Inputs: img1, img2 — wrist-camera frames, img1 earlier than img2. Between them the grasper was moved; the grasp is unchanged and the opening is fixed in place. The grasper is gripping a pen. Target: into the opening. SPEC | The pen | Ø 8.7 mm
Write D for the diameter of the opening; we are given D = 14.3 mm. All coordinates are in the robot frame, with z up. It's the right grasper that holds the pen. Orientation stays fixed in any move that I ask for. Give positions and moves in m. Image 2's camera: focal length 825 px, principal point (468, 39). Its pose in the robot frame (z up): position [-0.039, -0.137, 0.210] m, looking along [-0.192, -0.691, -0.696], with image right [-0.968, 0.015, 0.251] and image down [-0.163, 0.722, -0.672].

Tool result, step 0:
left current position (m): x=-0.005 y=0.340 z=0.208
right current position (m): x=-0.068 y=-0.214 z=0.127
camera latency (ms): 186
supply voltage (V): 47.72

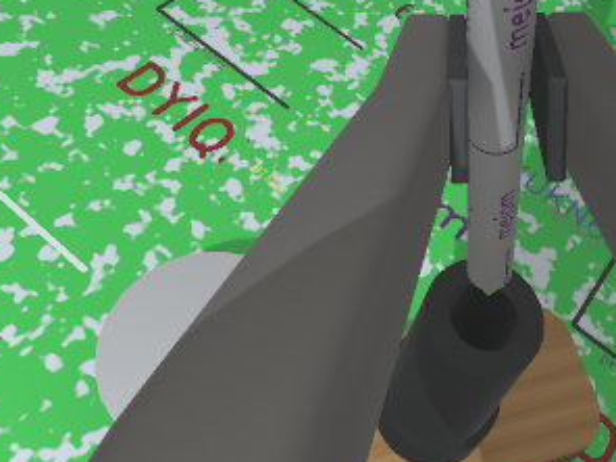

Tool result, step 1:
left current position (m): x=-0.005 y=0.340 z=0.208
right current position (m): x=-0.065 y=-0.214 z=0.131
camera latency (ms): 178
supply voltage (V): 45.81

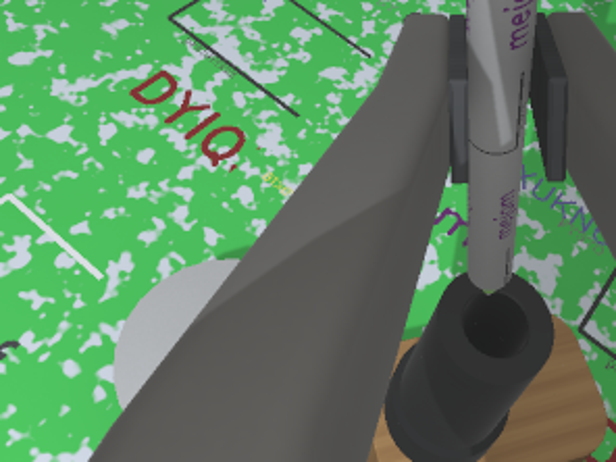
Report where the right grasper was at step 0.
x=-0.068 y=-0.214 z=0.127

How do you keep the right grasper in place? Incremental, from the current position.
x=0.000 y=0.000 z=0.000

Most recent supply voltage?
45.81 V
